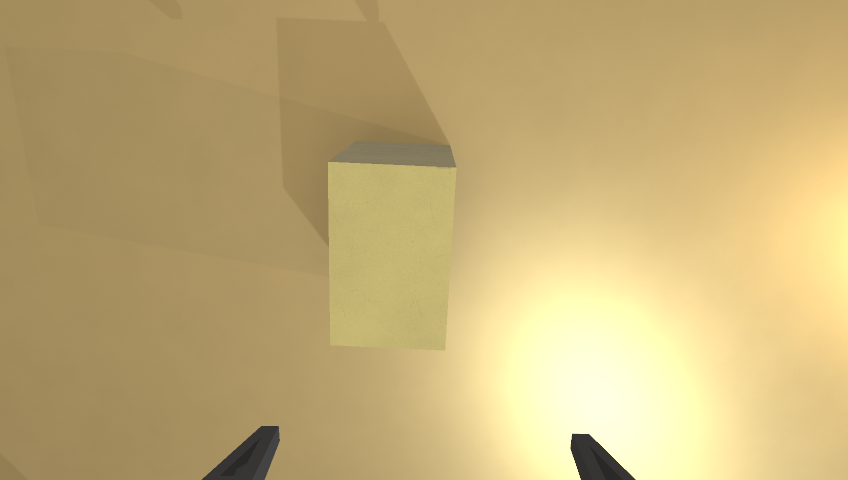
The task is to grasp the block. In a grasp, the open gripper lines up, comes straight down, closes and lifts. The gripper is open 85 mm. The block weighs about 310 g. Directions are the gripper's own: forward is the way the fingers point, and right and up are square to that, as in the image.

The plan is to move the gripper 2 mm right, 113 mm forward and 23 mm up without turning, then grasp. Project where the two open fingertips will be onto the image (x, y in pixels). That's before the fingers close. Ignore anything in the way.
(347, 241) and (520, 245)

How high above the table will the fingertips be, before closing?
48 mm

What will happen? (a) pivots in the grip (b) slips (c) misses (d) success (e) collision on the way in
e
